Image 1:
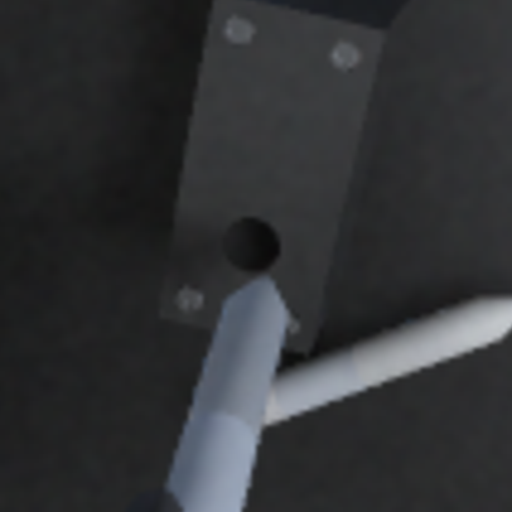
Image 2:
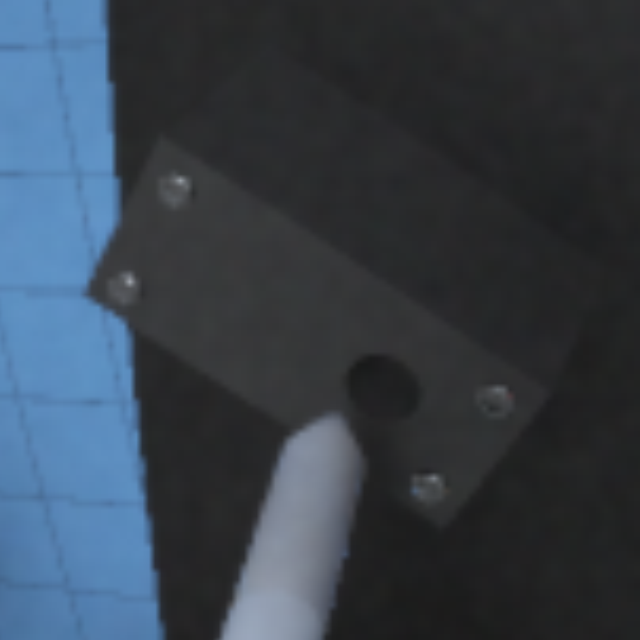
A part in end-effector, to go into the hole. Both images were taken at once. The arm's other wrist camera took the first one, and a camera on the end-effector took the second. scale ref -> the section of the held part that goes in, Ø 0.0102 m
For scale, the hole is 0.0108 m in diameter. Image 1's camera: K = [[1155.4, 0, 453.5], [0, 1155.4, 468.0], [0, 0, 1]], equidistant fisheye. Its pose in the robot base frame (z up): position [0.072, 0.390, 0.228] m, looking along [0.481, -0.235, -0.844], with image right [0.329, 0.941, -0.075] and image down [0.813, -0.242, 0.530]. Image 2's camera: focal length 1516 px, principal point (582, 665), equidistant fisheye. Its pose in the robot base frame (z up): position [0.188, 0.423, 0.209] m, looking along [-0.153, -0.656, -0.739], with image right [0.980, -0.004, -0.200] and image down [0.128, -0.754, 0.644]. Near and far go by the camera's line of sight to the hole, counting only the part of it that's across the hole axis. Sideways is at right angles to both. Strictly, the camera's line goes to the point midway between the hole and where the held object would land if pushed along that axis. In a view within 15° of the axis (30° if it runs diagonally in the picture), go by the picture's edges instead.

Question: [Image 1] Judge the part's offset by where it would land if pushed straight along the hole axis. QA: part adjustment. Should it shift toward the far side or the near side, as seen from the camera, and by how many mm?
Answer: Far side, 5.3 mm
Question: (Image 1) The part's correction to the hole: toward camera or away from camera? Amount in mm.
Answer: Away from camera, 5.3 mm.
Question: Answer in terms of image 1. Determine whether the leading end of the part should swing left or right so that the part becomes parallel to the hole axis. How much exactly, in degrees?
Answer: Right, 7°
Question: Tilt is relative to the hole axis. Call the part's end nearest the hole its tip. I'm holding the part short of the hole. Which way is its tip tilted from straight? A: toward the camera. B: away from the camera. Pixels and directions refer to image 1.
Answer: A
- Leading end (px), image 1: (264, 283)
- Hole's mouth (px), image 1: (251, 245)
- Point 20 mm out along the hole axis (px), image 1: (223, 289)
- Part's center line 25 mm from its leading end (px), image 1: (237, 376)
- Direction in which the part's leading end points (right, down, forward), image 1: [0.03, -0.66, 0.75]
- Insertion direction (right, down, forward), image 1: [0.07, -0.53, 0.84]
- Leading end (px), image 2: (335, 422)
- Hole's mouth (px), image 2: (383, 388)
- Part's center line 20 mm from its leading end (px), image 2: (307, 517)
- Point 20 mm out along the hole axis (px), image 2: (335, 468)
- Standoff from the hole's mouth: 20.8 mm
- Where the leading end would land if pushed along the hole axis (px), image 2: (385, 342)
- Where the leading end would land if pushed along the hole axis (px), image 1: (290, 237)
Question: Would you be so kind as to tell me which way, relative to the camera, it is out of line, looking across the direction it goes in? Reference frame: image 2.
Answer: Toward the camera
